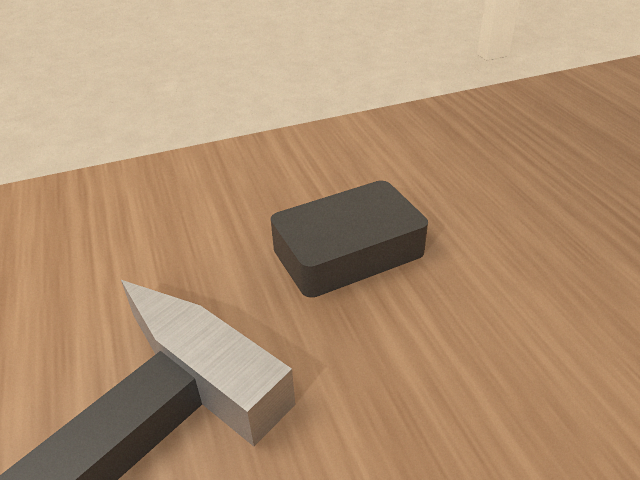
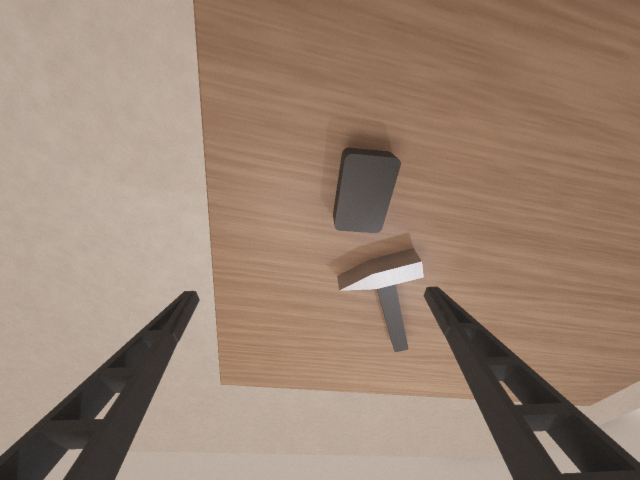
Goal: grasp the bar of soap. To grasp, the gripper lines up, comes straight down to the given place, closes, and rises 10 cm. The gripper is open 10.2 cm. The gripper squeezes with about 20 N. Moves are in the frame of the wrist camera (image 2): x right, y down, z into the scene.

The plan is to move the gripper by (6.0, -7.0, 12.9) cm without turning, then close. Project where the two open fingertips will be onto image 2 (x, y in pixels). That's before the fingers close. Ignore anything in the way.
(325, 194) and (426, 193)

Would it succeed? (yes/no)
yes
